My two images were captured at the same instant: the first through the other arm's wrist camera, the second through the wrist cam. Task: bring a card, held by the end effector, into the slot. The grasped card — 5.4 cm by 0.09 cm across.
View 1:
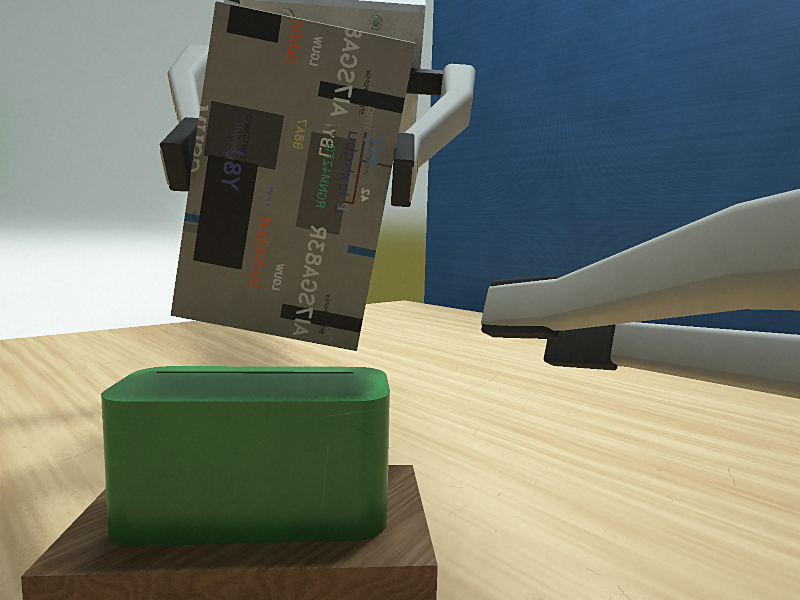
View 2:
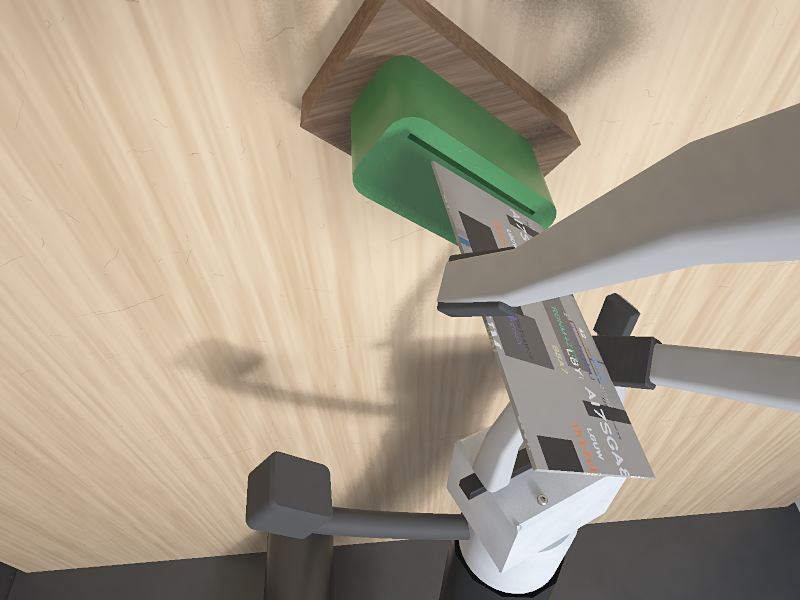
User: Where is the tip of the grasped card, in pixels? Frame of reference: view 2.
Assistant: [492, 197]
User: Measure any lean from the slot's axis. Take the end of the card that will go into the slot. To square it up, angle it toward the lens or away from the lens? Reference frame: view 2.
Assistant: Away from the lens
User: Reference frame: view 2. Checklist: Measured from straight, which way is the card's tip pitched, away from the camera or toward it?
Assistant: The tip is pitched 8° toward the camera.
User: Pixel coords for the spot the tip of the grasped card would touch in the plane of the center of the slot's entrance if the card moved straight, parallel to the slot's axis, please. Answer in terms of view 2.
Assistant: [485, 175]
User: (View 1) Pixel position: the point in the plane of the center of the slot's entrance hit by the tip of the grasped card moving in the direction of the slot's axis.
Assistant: [264, 370]
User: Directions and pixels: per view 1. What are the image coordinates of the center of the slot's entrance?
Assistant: [256, 372]
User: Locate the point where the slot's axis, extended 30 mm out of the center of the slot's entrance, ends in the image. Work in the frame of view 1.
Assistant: [255, 267]
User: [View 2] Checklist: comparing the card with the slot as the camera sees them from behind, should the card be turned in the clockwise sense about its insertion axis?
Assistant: No
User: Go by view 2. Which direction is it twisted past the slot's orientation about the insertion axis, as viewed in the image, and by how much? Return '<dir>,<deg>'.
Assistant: clockwise,4
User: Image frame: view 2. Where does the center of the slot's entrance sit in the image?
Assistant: [476, 177]
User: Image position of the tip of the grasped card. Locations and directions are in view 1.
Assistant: [264, 333]
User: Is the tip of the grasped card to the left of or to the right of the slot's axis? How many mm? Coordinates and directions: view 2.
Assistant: right, 3.1 mm
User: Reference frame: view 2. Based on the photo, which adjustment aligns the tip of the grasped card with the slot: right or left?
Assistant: left
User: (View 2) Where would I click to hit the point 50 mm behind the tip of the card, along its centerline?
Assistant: [548, 337]
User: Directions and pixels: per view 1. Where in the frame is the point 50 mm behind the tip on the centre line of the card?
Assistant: [293, 158]
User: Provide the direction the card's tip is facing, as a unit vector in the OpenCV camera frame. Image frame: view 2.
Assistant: [-0.20, -0.83, 0.53]
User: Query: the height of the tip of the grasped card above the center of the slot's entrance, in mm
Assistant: 10.8 mm
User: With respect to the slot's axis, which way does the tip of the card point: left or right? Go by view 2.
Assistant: left
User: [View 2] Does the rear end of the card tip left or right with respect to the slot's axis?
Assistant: right
